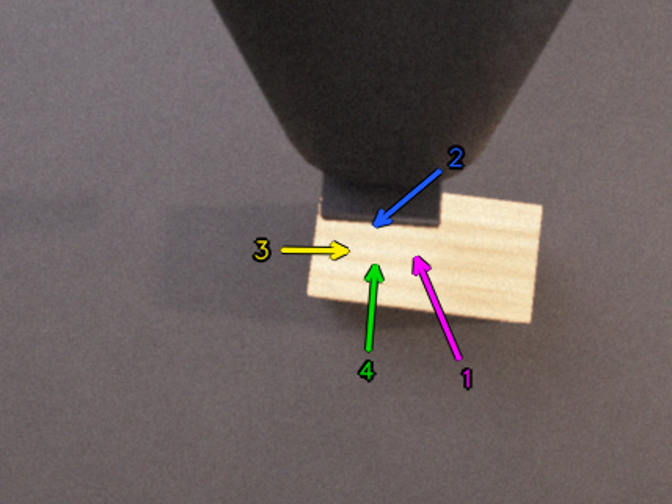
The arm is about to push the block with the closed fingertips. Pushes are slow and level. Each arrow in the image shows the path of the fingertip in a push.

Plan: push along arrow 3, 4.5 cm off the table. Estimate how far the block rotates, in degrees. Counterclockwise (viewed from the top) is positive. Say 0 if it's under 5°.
0
